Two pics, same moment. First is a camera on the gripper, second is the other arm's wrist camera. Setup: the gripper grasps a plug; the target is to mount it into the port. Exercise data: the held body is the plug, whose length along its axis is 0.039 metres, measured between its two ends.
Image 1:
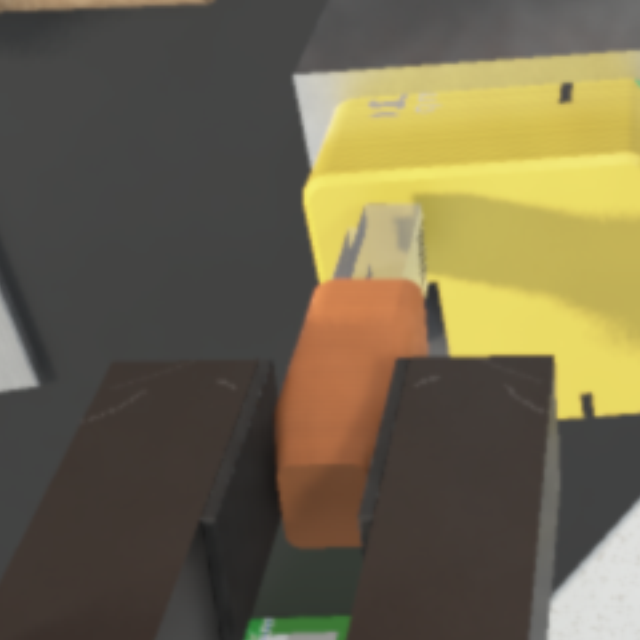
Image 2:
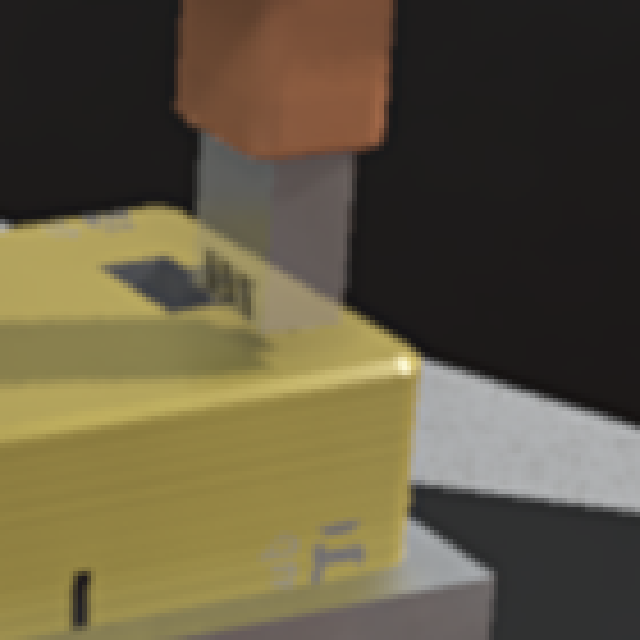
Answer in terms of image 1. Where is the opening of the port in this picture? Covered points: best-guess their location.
(416, 321)

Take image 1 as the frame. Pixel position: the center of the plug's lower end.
(396, 243)

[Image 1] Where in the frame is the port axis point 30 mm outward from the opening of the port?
(372, 513)

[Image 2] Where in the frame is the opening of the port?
(168, 283)

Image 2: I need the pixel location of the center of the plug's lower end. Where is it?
(264, 304)

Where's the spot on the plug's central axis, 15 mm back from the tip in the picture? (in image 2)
(276, 129)

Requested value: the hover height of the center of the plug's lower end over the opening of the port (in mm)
3.5

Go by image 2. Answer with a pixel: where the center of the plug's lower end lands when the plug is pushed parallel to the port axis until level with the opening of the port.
(261, 344)

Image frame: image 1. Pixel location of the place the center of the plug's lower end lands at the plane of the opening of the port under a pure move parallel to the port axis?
(401, 225)

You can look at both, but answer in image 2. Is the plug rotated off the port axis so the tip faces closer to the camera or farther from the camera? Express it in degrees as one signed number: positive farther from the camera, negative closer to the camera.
0

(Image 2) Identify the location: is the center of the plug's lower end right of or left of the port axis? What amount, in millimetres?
7.8 mm right

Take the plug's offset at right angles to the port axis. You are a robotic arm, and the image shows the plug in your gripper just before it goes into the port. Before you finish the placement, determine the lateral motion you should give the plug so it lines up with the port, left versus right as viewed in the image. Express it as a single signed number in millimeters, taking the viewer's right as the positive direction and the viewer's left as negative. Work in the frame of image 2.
-7.8 mm

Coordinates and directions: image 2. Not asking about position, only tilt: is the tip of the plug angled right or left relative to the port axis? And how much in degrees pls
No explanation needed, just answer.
0°

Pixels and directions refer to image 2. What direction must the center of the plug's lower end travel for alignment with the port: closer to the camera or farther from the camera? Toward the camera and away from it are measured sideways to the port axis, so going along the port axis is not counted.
farther

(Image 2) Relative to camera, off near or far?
Near

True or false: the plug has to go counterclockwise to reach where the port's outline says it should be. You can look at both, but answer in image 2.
True.

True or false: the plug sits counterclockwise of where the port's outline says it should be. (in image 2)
False.
